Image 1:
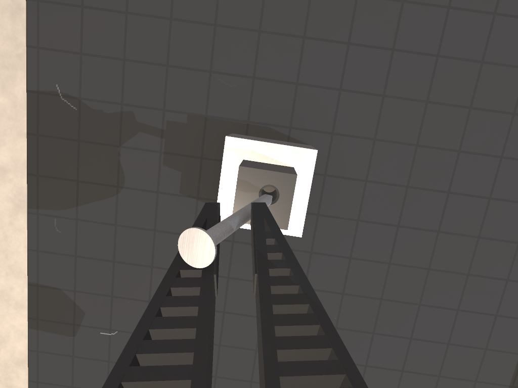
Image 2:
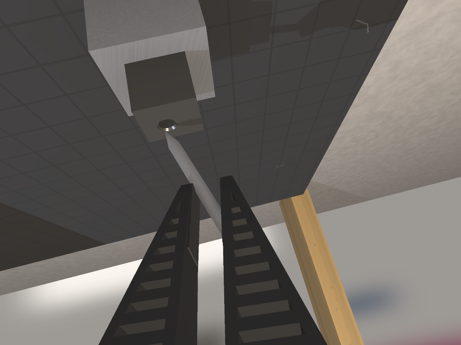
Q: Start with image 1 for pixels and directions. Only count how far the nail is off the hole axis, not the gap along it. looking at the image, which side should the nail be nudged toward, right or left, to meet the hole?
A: left
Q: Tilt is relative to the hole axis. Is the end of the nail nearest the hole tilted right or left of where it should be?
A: right
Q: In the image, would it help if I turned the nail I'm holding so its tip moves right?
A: No
